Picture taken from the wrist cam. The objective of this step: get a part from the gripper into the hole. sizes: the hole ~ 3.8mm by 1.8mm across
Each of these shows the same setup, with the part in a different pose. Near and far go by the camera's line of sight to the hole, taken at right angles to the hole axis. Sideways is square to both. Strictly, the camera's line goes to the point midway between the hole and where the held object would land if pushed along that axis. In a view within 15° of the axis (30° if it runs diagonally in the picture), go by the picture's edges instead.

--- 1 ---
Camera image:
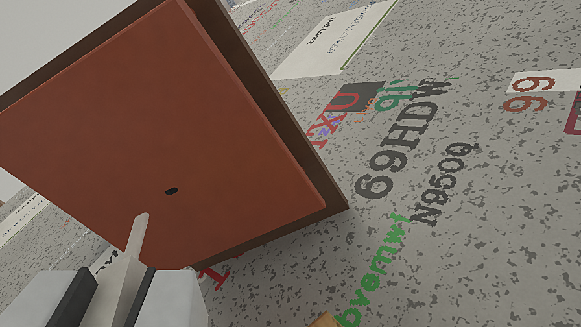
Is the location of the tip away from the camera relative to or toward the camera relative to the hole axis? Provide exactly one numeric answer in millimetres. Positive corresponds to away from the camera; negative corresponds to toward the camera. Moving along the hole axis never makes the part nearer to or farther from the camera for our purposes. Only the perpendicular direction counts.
-3
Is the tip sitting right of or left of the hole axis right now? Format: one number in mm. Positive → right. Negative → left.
-4
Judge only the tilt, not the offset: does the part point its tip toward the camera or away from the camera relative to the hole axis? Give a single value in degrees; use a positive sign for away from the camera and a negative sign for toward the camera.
+2.6
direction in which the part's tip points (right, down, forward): [-0.16, -0.60, 0.79]

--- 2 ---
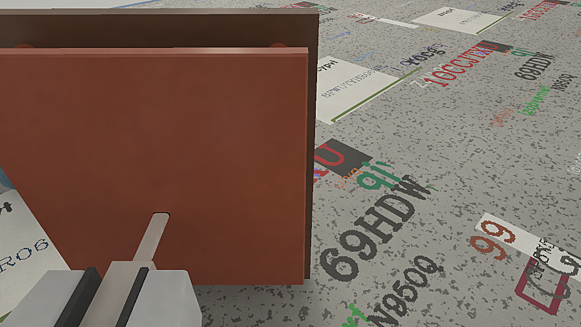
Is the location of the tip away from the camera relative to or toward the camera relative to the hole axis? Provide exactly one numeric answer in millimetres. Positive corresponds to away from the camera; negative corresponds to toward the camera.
0
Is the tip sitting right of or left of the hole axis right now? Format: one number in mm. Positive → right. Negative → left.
0
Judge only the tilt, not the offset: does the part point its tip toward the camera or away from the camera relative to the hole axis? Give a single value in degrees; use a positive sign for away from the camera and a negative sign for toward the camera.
0.0
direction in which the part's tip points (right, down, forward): [0.00, -0.61, 0.79]

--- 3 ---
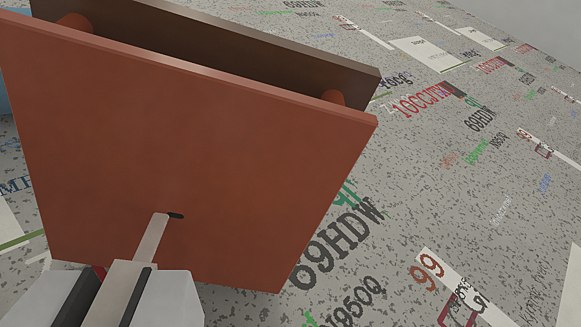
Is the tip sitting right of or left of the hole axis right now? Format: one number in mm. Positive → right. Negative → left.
-3
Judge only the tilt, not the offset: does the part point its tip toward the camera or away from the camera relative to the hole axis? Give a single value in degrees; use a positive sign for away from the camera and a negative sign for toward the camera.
+3.5
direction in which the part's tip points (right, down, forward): [0.00, -0.61, 0.79]

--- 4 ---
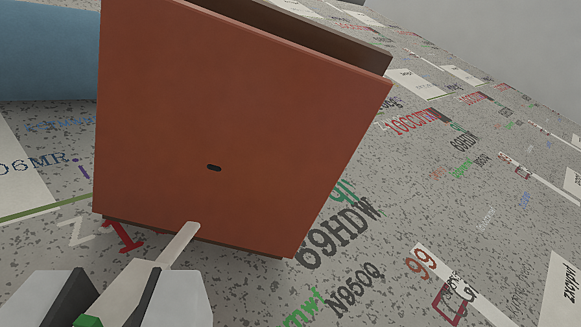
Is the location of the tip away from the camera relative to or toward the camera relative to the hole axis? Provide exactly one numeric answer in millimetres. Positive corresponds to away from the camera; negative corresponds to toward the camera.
+4
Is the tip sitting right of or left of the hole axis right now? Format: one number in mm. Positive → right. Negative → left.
-1
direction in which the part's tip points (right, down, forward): [0.25, -0.49, 0.83]

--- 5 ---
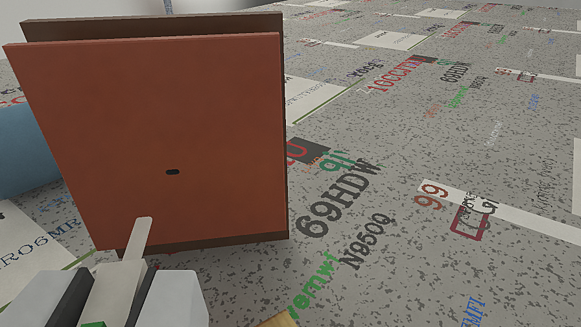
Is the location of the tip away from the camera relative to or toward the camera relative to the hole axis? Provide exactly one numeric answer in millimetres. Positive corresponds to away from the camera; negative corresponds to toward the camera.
-2
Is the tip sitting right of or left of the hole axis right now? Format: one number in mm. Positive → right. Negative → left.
-3
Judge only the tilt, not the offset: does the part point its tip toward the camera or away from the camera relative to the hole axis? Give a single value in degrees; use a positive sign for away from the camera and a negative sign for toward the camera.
-1.3
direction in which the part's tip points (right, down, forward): [-0.15, -0.56, 0.82]
